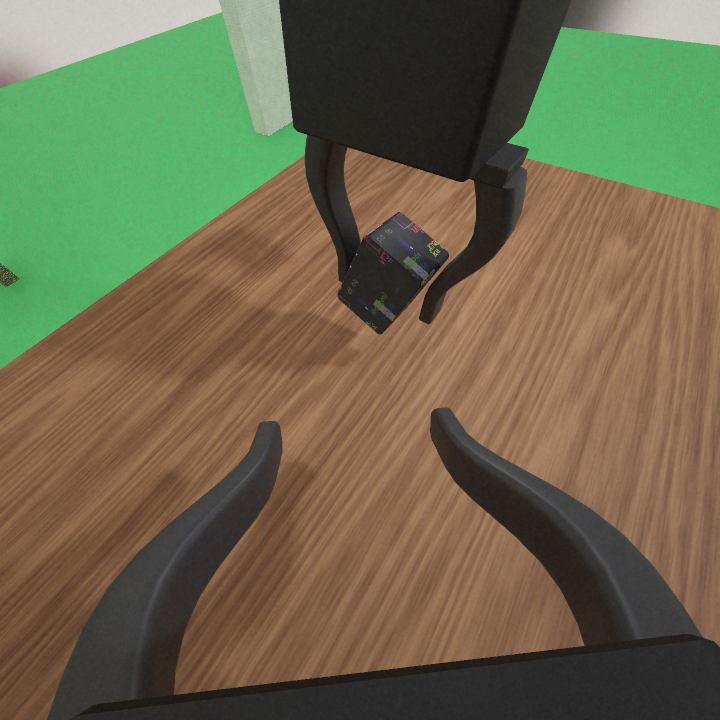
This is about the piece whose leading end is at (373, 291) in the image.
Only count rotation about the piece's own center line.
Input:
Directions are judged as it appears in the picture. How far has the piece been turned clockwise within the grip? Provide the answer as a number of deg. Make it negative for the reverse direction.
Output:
+20
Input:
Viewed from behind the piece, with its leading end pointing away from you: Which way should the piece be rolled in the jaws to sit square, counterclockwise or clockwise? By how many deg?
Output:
clockwise, 20°
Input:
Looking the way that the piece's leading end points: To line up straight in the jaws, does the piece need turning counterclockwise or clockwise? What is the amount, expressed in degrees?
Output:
clockwise, 20°
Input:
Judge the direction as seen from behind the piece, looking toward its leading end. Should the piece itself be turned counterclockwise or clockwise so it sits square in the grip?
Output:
clockwise
